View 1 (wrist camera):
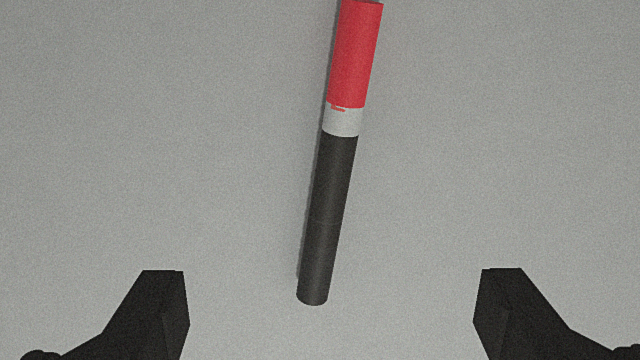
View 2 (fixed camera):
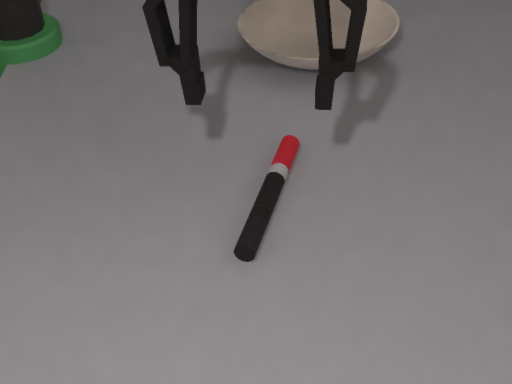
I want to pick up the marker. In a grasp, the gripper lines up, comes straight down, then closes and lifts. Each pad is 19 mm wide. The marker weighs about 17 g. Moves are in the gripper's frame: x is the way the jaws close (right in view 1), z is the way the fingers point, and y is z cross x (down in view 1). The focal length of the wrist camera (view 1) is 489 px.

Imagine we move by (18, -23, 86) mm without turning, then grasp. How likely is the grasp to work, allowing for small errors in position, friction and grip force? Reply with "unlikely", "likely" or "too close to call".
too close to call

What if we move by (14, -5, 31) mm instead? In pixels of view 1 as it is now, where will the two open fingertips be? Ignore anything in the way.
(250, 225) and (492, 224)
